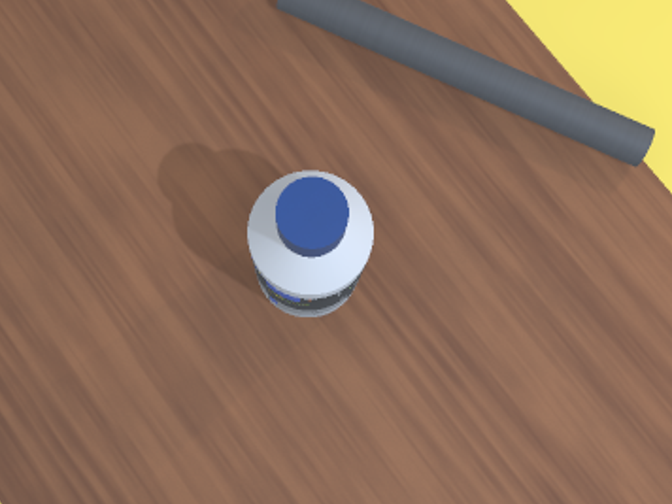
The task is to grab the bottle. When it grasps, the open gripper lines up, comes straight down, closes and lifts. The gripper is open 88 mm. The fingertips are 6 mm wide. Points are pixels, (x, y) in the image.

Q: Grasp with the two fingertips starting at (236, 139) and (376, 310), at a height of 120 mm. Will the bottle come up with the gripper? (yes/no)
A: yes
